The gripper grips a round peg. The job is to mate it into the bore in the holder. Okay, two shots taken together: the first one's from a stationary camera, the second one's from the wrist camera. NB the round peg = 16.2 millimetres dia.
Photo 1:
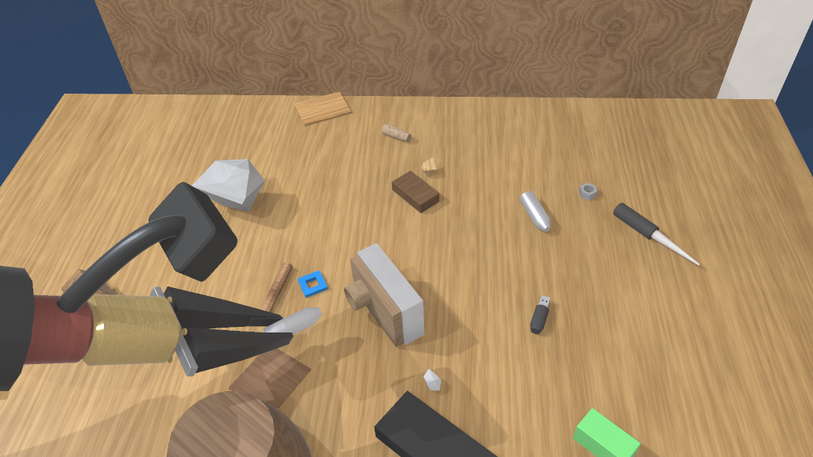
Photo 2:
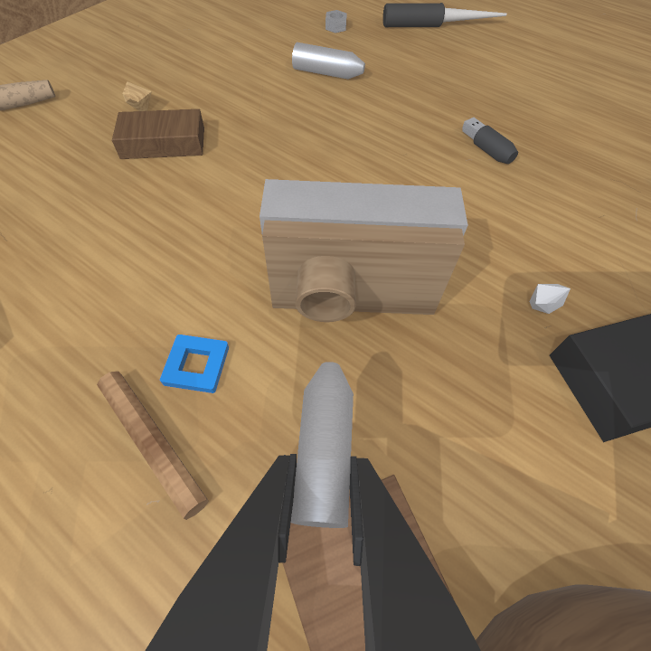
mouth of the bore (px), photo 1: (349, 299)
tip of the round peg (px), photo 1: (320, 310)
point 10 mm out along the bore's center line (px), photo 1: (339, 304)
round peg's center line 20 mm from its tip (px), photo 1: (299, 321)
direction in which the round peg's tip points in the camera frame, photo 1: [0.86, -0.41, 0.30]
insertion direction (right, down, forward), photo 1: [0.84, -0.41, 0.34]
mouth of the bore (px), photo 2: (325, 306)
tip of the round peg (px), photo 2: (330, 365)
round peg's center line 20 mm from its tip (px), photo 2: (326, 423)
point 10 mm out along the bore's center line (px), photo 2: (324, 328)
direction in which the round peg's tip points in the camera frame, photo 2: [0.07, -0.87, 0.49]
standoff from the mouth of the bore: 29.5 mm
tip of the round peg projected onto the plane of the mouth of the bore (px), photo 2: (332, 295)
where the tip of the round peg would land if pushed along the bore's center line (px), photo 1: (350, 295)

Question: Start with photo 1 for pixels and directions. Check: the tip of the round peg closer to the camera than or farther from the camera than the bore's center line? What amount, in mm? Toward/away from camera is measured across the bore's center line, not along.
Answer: 7.9 mm closer

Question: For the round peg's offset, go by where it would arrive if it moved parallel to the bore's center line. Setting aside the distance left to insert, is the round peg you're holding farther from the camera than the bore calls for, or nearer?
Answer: Nearer

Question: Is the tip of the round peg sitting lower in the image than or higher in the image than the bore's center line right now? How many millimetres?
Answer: 2.5 mm higher

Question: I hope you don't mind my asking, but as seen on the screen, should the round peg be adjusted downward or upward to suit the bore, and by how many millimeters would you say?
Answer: Downward, 2.5 mm

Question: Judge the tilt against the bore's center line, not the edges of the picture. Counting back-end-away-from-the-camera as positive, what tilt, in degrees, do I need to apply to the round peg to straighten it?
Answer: -2.9 degrees
